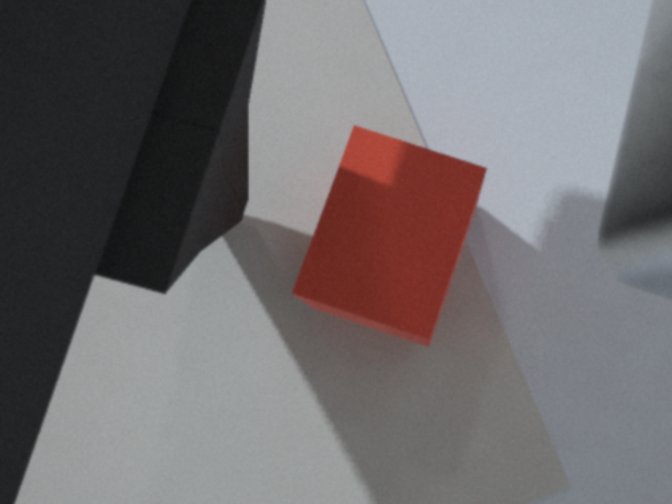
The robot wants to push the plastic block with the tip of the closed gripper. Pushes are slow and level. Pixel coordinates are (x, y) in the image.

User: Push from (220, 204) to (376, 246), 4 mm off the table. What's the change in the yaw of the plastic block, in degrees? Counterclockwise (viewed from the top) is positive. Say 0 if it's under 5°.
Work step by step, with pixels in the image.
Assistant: In the image, it goes mostly right.
The center of mass is at (394, 243). Projected to the push's height, it's at (396, 251).
The push's line passes through the center of mass.
Pushing right, through the center of mass, slides it with almost no turn.
Answer: 0
